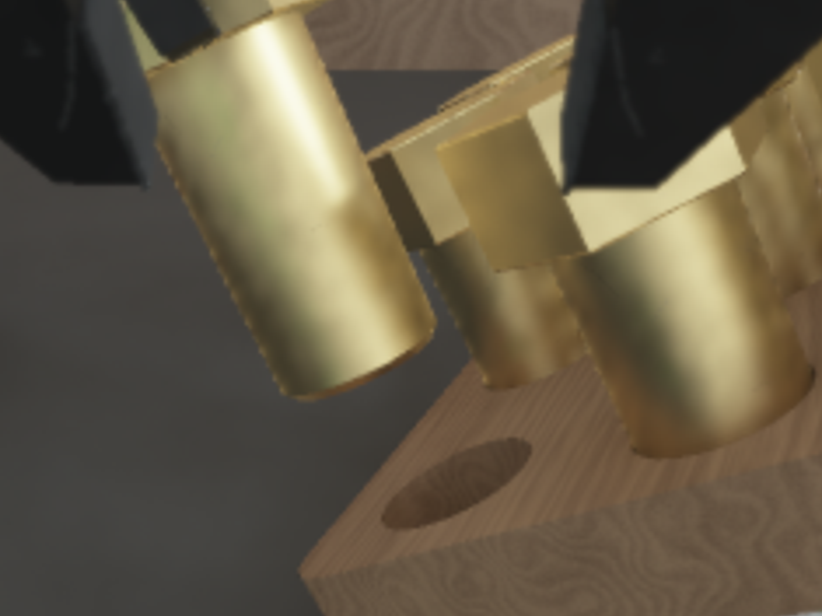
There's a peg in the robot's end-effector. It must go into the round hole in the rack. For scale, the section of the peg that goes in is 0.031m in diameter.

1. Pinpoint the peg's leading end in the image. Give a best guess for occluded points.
[363, 365]
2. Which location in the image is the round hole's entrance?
[455, 482]
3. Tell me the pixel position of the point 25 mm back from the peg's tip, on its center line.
[302, 238]
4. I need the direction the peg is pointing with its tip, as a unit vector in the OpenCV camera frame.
[0.41, 0.86, 0.32]
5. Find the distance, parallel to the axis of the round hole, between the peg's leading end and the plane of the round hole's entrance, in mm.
29.0 mm
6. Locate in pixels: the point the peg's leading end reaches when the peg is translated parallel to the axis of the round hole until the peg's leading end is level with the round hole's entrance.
[434, 497]
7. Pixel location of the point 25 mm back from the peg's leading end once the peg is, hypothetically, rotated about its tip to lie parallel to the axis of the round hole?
[296, 241]
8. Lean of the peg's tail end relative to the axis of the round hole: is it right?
yes
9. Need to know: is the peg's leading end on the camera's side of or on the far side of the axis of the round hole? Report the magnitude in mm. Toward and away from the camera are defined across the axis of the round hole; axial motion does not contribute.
2.1 mm to the camera's side
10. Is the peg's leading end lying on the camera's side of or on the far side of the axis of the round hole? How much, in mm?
2.1 mm to the camera's side
